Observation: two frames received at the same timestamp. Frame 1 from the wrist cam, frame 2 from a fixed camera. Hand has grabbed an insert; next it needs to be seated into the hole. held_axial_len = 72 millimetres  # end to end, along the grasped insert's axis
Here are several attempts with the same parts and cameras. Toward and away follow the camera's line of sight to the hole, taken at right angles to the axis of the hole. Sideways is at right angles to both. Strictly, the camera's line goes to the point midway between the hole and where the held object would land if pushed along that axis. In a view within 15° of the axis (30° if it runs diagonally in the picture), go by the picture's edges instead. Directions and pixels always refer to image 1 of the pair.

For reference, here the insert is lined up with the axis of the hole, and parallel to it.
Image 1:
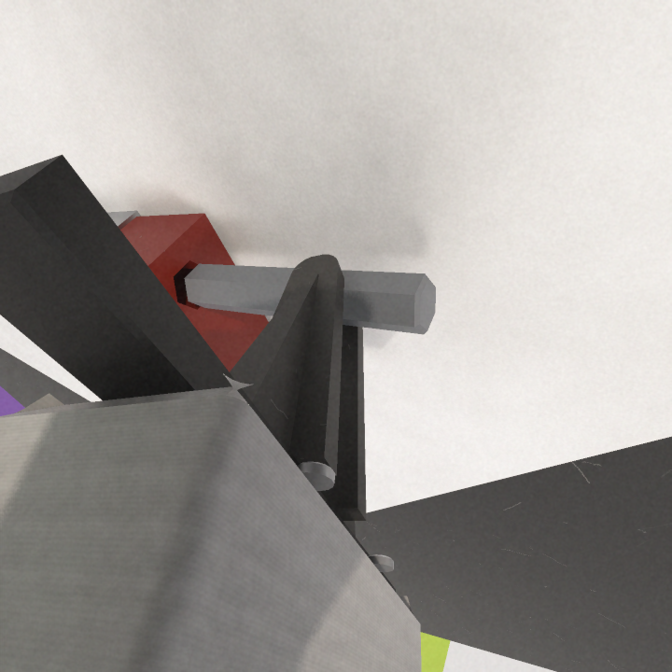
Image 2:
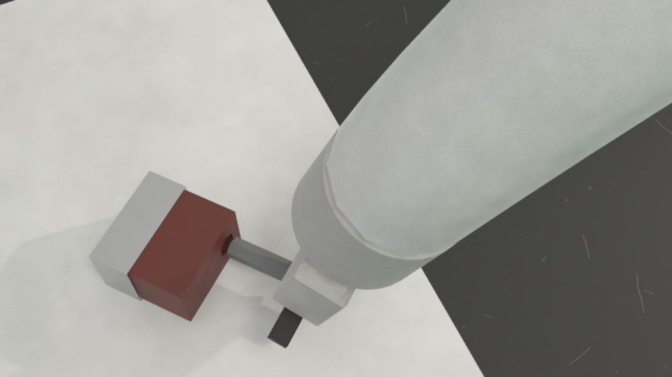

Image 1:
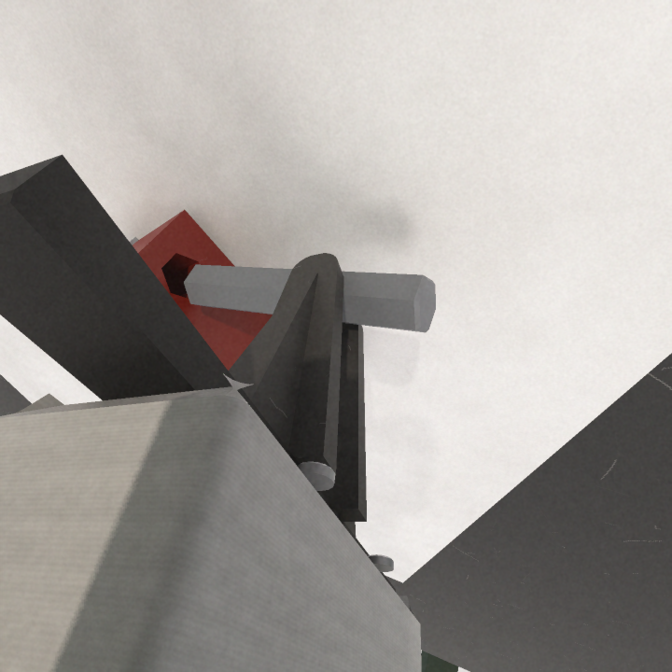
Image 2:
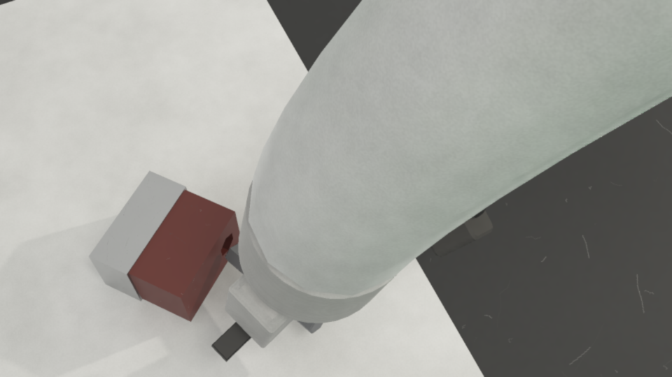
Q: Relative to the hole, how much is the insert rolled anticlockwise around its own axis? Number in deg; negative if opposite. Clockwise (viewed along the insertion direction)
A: 10

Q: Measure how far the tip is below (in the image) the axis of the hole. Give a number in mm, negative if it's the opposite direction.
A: 4.4

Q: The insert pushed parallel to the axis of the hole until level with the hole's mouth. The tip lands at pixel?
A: x=189, y=290

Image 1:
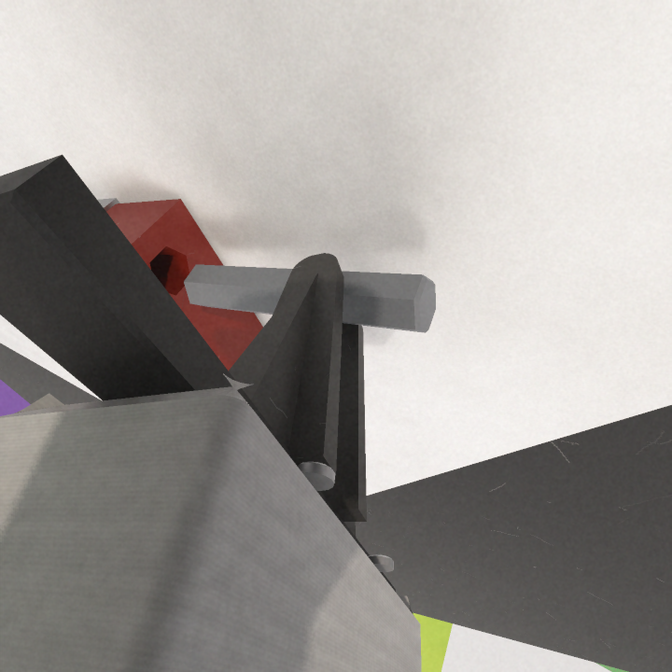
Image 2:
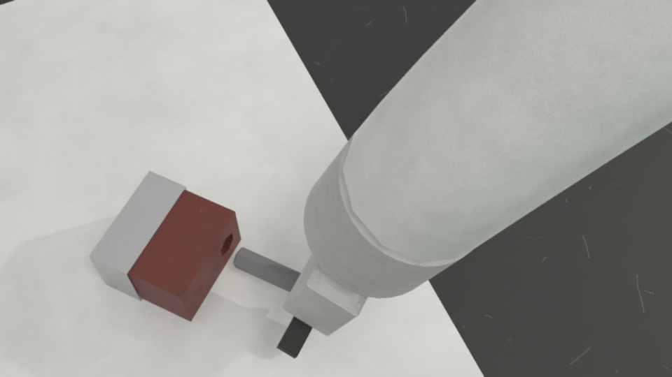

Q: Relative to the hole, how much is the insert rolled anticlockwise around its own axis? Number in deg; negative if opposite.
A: 7

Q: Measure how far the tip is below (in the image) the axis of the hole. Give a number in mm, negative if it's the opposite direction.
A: 3.8

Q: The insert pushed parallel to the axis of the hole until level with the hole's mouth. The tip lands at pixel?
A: x=178, y=284
